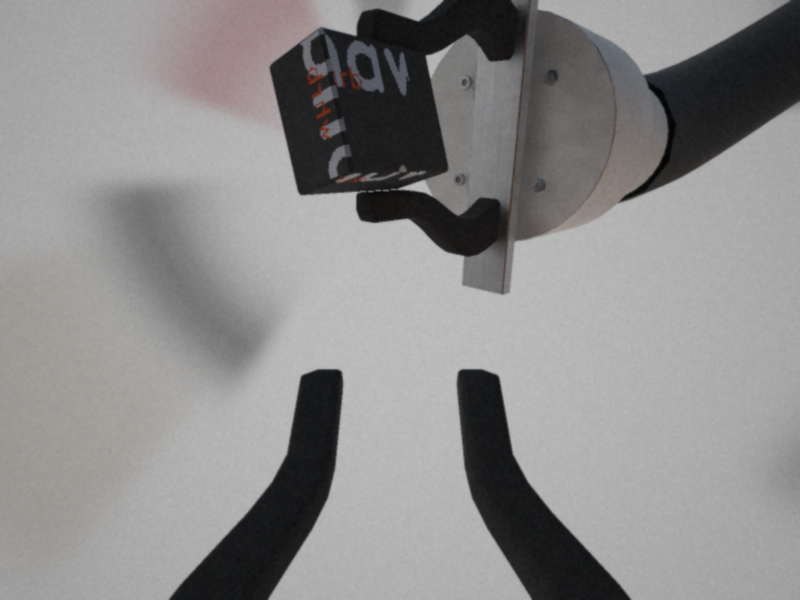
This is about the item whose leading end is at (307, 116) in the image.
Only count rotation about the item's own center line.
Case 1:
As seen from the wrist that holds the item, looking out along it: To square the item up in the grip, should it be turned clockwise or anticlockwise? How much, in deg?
18.5° anticlockwise
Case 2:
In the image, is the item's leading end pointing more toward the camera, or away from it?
Toward
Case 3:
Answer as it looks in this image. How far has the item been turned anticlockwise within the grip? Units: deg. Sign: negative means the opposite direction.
18.5
